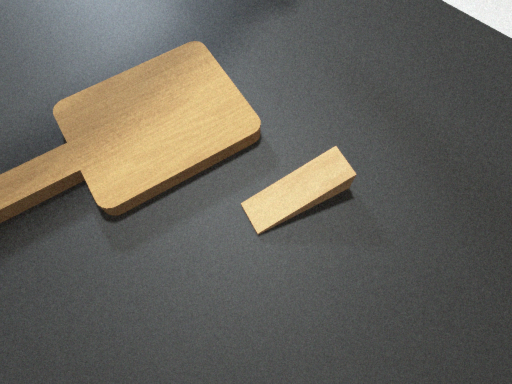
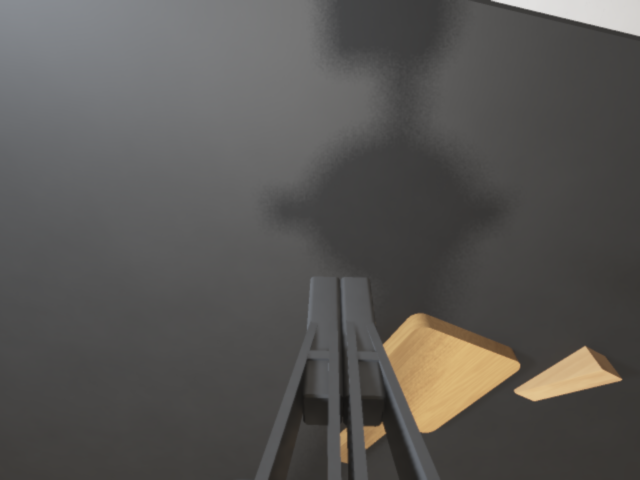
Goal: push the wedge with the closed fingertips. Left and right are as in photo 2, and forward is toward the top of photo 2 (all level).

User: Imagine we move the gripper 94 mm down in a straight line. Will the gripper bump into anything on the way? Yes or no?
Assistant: No
